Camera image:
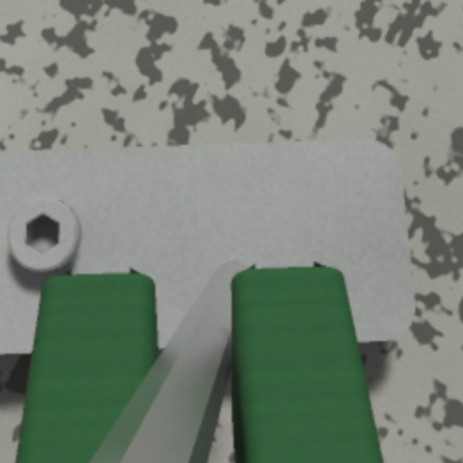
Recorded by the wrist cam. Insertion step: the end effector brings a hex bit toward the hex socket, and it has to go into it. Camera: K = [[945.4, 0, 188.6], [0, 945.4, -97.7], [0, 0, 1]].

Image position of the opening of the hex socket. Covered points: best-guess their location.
[42, 233]
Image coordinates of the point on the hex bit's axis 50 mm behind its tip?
[198, 359]
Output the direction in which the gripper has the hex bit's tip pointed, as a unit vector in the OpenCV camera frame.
[0.09, 0.27, 0.96]
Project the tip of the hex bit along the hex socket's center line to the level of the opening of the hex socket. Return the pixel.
[228, 274]
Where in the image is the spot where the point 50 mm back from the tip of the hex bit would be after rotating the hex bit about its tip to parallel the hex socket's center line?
[263, 299]
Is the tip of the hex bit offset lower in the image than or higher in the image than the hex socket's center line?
lower
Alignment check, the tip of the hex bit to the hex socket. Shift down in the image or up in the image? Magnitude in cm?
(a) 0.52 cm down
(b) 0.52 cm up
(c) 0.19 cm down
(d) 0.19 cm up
b
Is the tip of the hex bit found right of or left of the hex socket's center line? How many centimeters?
right, 2.57 cm
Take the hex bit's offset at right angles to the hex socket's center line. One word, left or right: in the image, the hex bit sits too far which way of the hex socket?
right
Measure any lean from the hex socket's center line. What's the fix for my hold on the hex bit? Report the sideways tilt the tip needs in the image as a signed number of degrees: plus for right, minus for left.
-5°
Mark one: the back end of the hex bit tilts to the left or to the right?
left
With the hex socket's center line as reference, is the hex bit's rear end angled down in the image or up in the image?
down
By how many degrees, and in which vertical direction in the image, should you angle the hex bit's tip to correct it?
4° down
